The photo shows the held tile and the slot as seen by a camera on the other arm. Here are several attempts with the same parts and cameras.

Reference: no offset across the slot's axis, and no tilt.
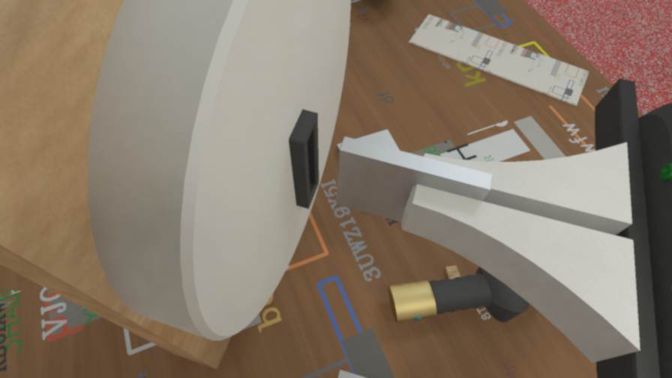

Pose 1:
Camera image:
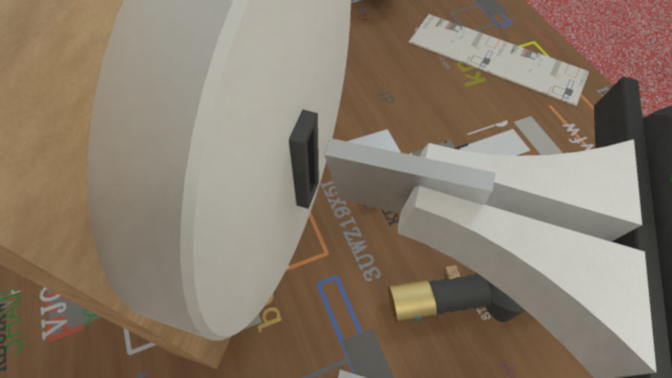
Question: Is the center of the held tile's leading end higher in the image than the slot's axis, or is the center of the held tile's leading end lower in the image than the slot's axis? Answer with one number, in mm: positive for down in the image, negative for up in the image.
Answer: 0
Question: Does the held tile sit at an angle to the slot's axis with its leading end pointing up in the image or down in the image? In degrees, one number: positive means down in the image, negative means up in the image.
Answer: 2
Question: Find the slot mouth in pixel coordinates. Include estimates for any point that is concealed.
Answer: [312, 166]
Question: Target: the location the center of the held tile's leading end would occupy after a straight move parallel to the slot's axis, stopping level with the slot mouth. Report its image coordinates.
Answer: [307, 164]

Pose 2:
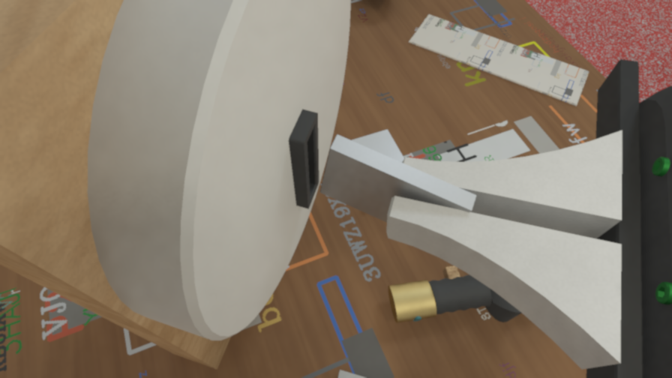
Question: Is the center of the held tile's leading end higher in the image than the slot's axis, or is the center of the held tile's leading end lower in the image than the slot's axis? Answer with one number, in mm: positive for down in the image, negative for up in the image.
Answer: -1
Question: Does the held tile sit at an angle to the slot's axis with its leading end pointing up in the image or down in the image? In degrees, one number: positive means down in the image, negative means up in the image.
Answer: -9
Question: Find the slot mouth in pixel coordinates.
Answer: [312, 166]
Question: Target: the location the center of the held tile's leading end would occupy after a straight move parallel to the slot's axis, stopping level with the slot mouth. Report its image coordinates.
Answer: [312, 162]

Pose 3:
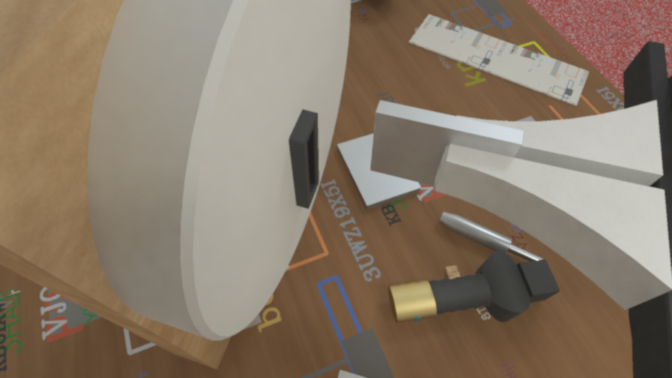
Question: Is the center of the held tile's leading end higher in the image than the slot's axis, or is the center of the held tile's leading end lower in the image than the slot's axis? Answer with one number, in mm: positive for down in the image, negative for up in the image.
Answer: -14
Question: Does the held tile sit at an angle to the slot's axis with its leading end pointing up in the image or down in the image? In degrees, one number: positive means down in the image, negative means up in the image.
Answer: 1
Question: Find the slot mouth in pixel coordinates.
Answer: [312, 166]
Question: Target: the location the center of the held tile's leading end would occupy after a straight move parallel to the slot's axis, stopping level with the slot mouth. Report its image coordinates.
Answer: [328, 126]

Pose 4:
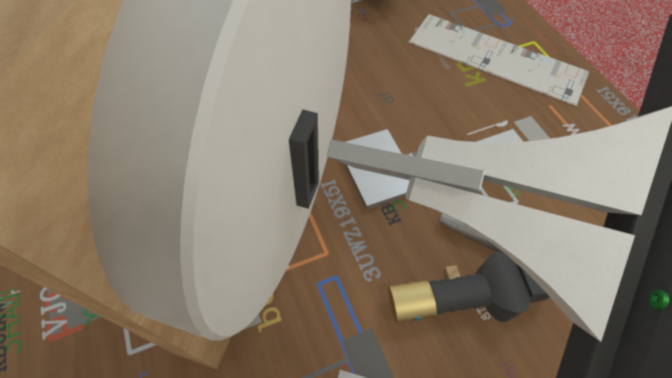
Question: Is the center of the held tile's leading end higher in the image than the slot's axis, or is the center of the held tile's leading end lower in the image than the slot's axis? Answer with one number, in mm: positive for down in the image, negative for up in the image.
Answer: -6
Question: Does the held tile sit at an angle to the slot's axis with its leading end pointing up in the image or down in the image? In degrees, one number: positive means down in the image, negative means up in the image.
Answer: 2
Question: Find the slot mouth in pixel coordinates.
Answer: [312, 166]
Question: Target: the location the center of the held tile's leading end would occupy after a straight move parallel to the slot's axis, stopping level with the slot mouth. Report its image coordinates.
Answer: [318, 148]

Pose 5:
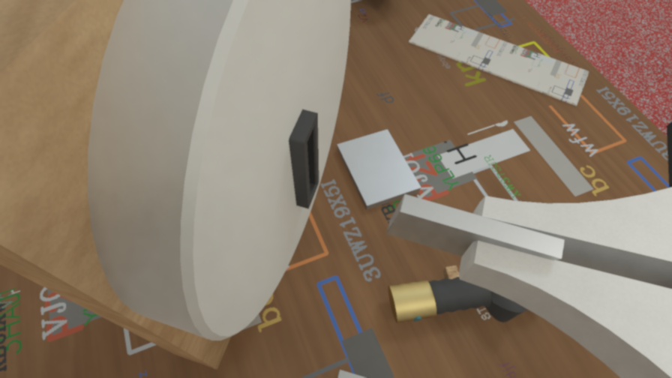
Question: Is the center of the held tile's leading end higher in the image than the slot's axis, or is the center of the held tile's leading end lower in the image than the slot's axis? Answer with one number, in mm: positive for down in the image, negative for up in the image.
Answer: 8
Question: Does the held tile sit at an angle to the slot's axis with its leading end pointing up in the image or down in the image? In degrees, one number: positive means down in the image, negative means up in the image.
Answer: -1
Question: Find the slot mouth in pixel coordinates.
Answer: [312, 166]
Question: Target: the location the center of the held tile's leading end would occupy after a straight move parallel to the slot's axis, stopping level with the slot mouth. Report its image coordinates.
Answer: [303, 190]

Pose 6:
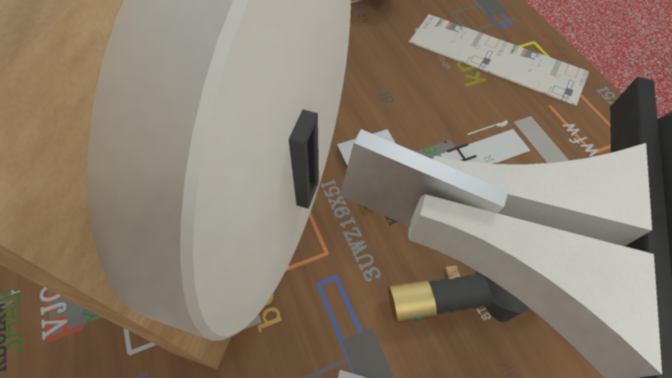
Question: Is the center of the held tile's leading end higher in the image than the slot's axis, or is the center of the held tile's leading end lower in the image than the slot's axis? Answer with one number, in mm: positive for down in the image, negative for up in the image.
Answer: -3
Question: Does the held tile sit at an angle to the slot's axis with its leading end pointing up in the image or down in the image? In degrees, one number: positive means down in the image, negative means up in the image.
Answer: -8
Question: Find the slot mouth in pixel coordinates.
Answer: [312, 166]
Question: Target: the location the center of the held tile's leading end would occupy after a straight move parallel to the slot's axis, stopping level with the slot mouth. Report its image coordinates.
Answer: [312, 155]

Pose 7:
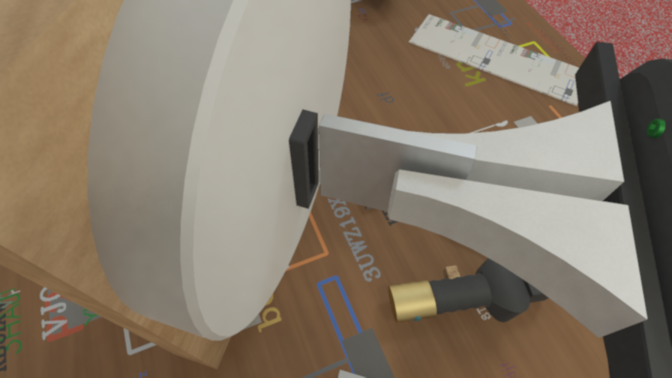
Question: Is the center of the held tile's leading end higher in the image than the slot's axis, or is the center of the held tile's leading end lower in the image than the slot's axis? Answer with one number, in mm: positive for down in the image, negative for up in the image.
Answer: -3
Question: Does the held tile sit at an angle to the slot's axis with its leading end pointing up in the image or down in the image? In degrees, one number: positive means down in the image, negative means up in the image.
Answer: 2
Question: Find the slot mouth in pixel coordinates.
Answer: [312, 166]
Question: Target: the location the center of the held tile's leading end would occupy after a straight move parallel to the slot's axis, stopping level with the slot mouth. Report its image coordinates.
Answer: [312, 155]
